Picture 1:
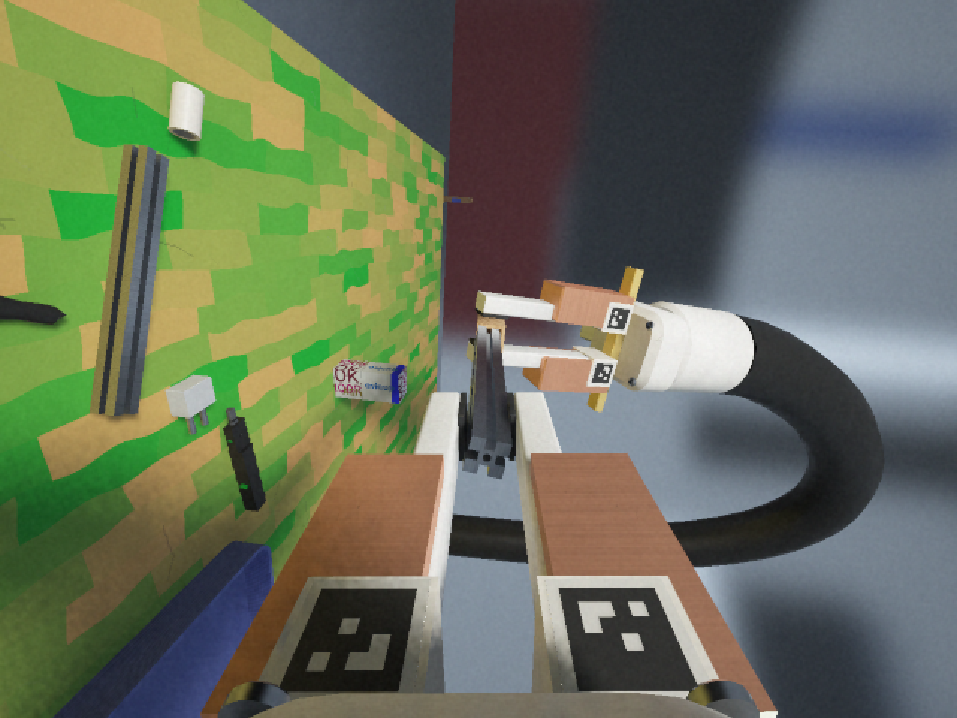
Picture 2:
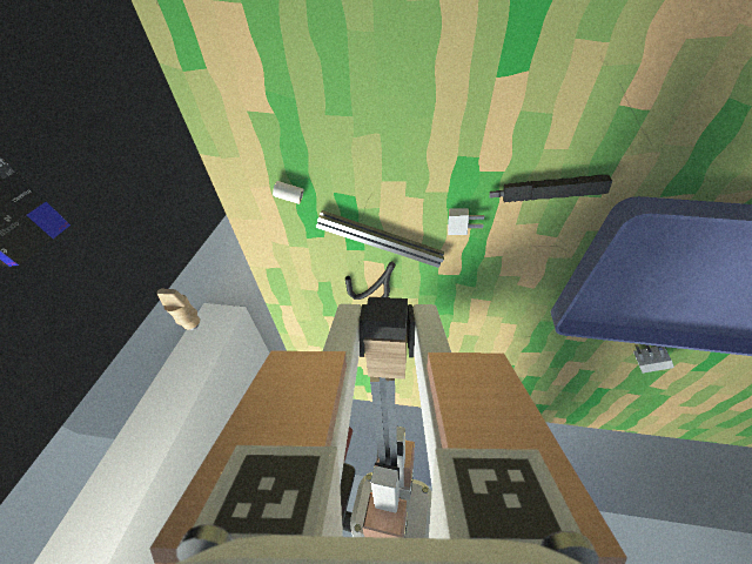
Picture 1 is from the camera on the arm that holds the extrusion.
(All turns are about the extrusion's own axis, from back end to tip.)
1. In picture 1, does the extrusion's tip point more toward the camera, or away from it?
Away
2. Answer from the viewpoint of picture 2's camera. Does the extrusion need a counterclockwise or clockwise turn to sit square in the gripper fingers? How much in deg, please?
15° clockwise
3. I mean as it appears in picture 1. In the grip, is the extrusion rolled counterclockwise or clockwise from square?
Clockwise
